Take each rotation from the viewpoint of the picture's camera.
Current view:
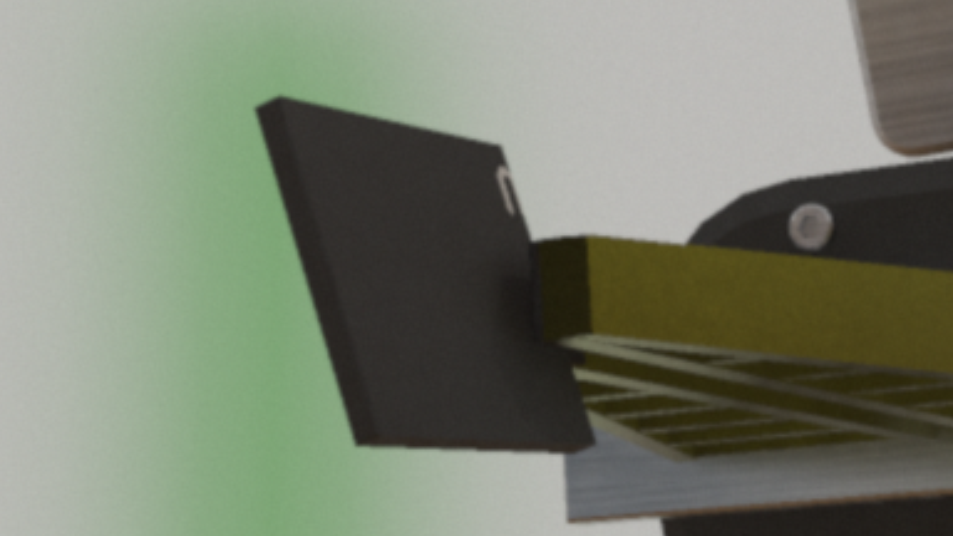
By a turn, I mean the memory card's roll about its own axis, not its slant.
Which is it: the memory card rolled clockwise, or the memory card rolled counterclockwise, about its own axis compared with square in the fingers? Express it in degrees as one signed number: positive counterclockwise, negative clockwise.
15
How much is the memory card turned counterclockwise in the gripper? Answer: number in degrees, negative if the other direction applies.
15
